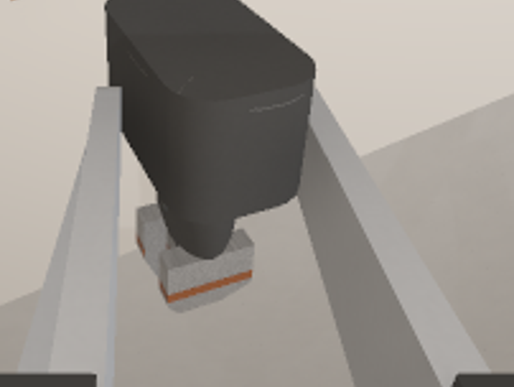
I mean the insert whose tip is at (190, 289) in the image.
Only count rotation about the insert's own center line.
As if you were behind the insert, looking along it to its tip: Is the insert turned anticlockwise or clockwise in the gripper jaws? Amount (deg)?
Anticlockwise, 20°

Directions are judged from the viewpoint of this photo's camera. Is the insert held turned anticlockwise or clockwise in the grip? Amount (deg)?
Anticlockwise, 20°

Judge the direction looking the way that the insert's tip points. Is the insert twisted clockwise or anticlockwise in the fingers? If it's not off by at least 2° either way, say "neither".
Anticlockwise

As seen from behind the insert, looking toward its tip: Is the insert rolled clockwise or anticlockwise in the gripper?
Anticlockwise
